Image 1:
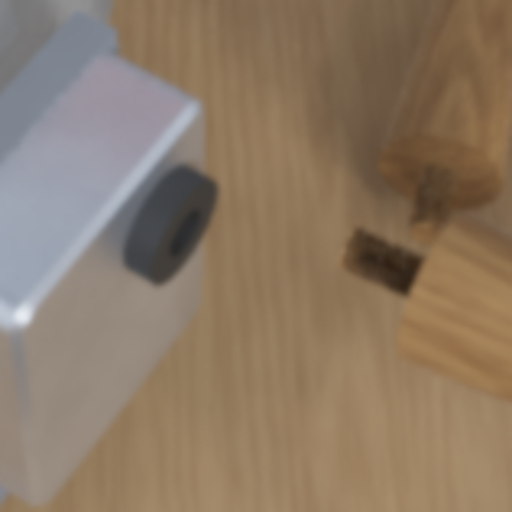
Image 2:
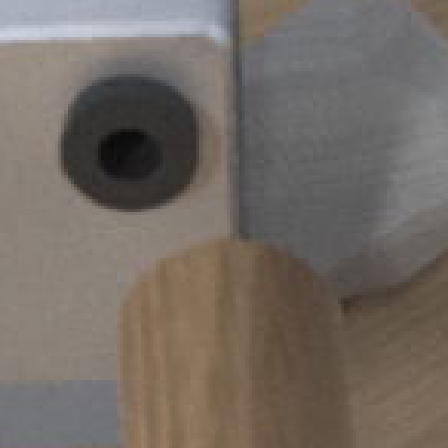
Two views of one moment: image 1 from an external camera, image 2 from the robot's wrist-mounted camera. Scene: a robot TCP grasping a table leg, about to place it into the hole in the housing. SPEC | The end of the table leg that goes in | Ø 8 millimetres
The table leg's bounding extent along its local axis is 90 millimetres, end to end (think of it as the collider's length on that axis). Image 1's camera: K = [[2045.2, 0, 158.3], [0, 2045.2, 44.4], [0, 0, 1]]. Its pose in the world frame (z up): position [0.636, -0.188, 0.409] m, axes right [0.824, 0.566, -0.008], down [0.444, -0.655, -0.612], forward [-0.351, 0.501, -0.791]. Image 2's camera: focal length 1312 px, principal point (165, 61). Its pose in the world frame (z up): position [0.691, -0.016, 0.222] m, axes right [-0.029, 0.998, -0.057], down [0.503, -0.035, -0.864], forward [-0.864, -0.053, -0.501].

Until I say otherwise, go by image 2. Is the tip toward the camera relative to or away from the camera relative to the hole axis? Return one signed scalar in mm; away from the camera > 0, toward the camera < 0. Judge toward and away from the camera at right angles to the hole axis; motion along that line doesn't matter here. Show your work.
Image 2: tip at (223, 260), hole at (129, 154)
Image 1: tip at (349, 247), hole at (184, 233)
Let g be the gap along the axis, d the offset away from image 2's camera, and s the offset to the right in image 2
s ≈ 13.6 mm
In image 2 it looks 12.6 mm out along the axis: 0.57 g + 0.82 d - 0.05 s = 12.6
In image 1 it looks 25.3 mm out along the axis: 0.95 g + 0.25 d + 0.16 s = 25.3
Solving: g = 24.6 mm, d = -0.9 mm
Answer: -0.9
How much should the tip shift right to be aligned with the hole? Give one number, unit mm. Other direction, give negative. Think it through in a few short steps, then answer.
Tip at (223, 260), hole at (129, 154)
Gap along the axis ≈ 24.4 mm
Pushed straight in, it lands at (222, 155)
Its miss has a component of 92.5 px right
Scale that way ≈ 6.8 px/mm
Offset = 92.5 / 6.8 = 13.6 mm
Answer: -13.6
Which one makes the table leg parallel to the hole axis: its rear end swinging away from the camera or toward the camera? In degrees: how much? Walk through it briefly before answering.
If it were straight, the table leg would be seen about 39° from end-on
It's seen about 33° from end-on
Its rear end leans 39 - 33 = 6° toward the camera, so its tip points away from the camera
Answer: Away, 6°
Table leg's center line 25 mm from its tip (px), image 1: (482, 307)
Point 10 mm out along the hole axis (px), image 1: (234, 261)
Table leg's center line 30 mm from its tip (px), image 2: (235, 412)
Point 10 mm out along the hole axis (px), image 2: (125, 195)
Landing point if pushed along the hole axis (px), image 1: (228, 180)
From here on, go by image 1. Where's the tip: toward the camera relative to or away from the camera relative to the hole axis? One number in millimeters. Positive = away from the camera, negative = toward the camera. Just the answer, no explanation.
7.1
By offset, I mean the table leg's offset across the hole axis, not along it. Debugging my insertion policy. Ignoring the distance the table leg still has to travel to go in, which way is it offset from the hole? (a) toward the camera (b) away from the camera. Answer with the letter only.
b
